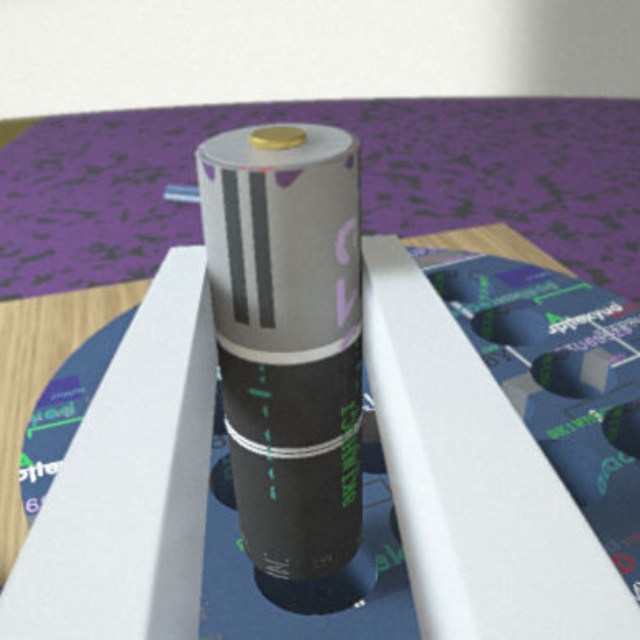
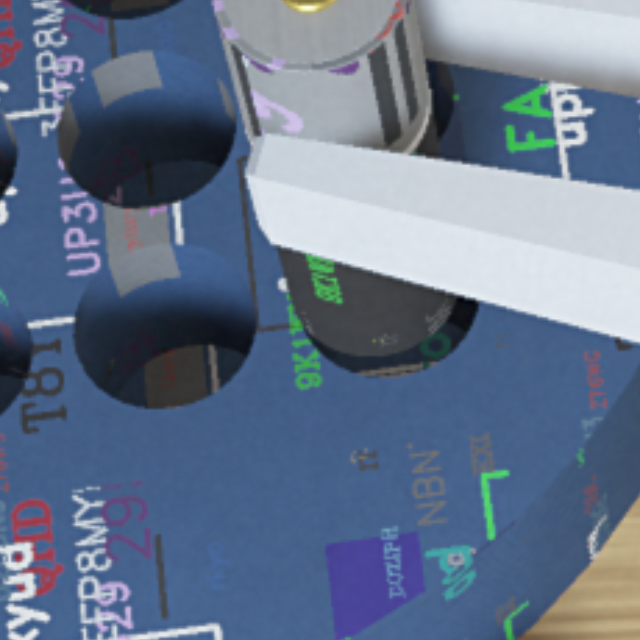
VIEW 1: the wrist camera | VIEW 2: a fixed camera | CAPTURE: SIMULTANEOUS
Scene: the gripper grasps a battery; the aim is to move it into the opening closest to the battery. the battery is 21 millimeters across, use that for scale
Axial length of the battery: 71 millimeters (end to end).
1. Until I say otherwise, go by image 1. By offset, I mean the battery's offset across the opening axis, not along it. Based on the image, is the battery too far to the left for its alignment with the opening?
Yes
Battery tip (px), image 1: (302, 536)
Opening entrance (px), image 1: (315, 567)
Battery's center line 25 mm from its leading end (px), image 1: (294, 426)
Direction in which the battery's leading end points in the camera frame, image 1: [0.04, 0.91, 0.41]
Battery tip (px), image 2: (374, 279)
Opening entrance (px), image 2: (388, 294)
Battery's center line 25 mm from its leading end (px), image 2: (353, 183)
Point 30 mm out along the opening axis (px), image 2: (364, 180)
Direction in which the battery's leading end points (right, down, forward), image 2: [0.04, 0.44, 0.90]
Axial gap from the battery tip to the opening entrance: 8.0 mm
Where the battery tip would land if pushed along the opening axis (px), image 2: (380, 308)
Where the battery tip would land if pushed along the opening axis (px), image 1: (304, 566)
